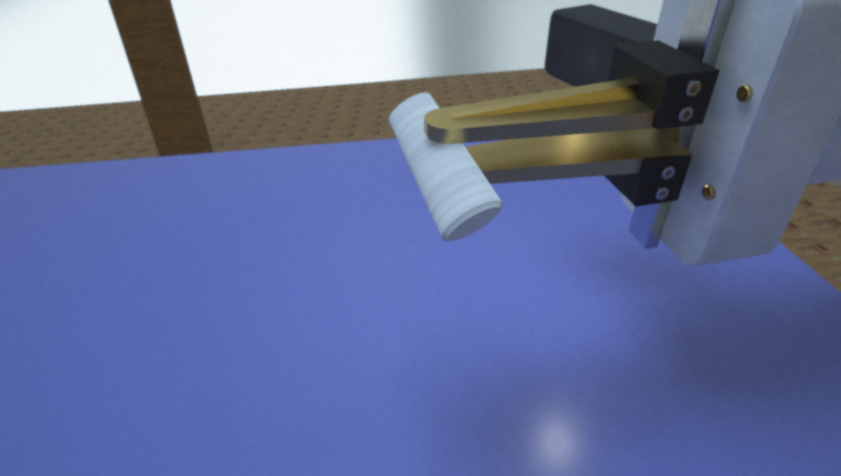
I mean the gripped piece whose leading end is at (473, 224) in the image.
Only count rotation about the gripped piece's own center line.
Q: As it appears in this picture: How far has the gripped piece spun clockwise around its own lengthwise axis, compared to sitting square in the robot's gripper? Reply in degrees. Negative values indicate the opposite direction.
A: -30
